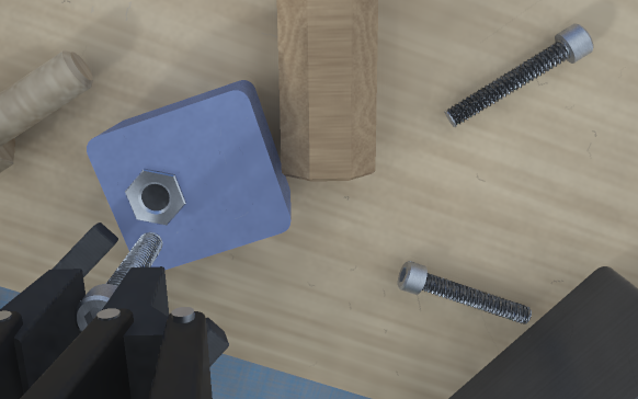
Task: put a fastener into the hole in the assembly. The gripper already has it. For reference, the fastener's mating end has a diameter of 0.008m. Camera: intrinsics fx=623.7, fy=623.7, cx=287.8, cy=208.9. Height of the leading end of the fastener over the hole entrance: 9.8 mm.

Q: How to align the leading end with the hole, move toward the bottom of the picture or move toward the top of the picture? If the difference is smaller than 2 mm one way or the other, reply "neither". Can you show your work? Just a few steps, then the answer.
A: Leading end at (151, 242), hole at (155, 198)
Gap along the axis ≈ 9.8 mm
Pushed straight in, it lands at (157, 233)
Its miss has a component of 35.0 px toward the bottom of the picture
Scale that way ≈ 2.8 px/mm
Offset = 35.0 / 2.8 = 12.5 mm
Answer: up

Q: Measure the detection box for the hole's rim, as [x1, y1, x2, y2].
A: [140, 184, 169, 211]

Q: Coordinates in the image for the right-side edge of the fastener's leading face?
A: (162, 242)

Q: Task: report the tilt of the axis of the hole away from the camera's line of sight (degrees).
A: 20°

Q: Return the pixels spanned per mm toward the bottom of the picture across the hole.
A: 2.8

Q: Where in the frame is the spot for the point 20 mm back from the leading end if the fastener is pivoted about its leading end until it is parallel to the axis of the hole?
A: (137, 265)
